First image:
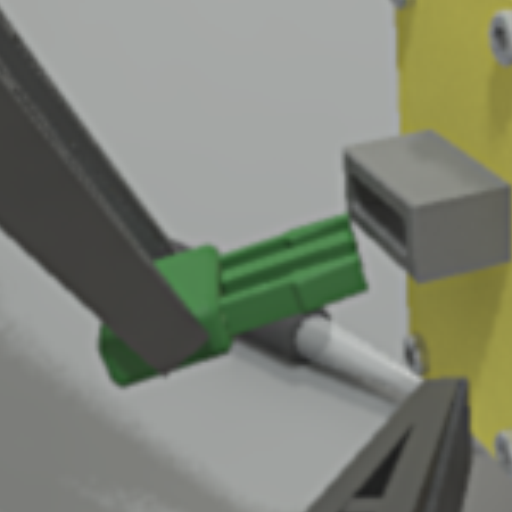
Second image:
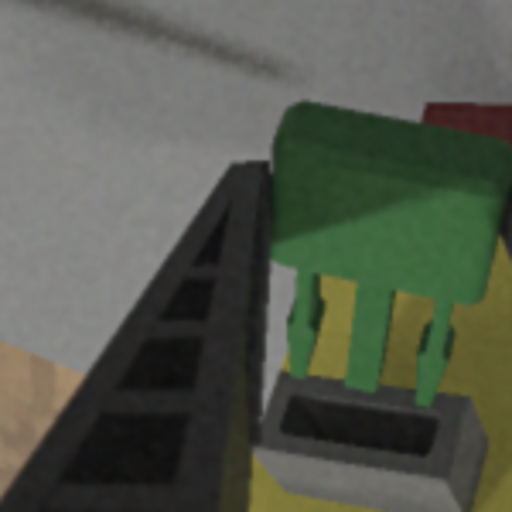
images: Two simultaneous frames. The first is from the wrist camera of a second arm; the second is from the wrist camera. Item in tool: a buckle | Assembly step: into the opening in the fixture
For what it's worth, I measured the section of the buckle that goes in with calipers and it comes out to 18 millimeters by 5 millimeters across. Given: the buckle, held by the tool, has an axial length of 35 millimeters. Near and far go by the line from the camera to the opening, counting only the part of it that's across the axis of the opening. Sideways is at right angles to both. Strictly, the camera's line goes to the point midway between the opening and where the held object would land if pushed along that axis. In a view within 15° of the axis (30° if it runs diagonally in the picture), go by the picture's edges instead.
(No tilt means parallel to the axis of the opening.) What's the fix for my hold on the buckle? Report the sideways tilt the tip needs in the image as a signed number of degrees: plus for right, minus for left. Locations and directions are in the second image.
21°
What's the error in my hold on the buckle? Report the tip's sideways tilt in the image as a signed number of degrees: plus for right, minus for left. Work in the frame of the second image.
-21°
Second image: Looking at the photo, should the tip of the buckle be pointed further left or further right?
It should be pointed further right.
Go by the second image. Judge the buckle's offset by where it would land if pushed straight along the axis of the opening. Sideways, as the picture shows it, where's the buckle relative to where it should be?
Too far right
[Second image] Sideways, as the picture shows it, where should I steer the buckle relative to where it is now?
Further left
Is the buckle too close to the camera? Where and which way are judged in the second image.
No.
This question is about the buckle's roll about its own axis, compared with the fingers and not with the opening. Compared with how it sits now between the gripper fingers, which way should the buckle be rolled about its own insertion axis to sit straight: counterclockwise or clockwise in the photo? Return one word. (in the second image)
counterclockwise
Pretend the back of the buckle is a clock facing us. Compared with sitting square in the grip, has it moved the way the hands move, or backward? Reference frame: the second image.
It has moved the way the hands move, 16°.
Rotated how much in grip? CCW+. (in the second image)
-16°
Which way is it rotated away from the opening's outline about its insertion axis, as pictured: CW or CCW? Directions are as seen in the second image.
CCW
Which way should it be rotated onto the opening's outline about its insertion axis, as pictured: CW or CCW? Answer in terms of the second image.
CW
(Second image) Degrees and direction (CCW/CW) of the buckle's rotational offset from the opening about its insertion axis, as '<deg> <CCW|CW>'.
4 CCW
